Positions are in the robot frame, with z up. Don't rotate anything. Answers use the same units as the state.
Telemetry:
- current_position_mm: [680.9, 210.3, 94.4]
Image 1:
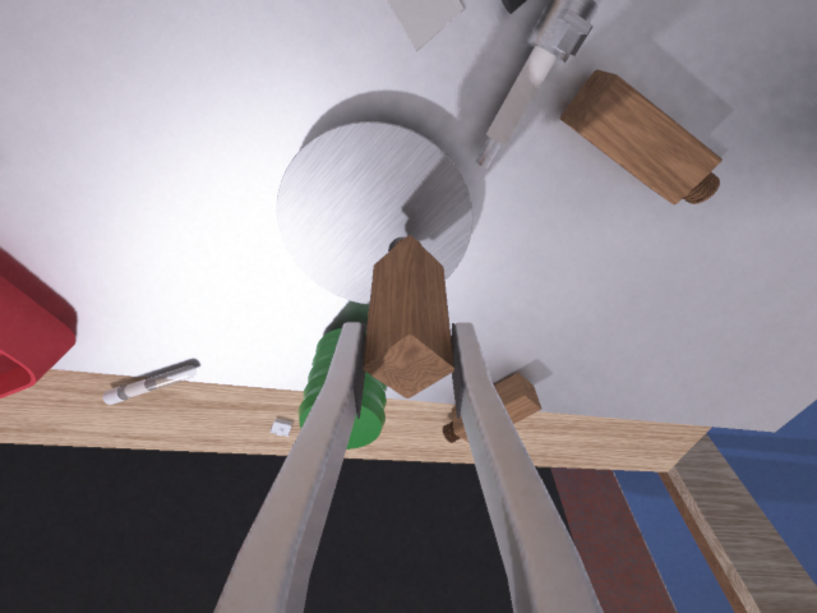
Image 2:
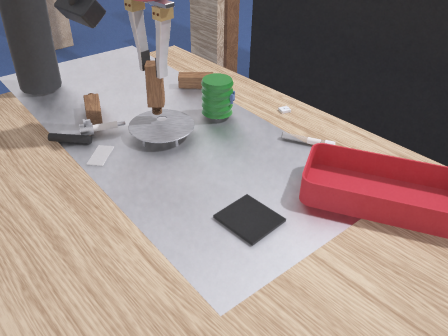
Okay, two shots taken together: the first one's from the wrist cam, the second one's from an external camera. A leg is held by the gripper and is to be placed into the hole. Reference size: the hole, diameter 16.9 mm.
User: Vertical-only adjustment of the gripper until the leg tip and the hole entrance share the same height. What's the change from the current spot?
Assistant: [0.0, 0.0, -11.4]
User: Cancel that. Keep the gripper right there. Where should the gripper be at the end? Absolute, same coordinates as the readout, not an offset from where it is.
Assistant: [680.9, 210.3, 94.4]
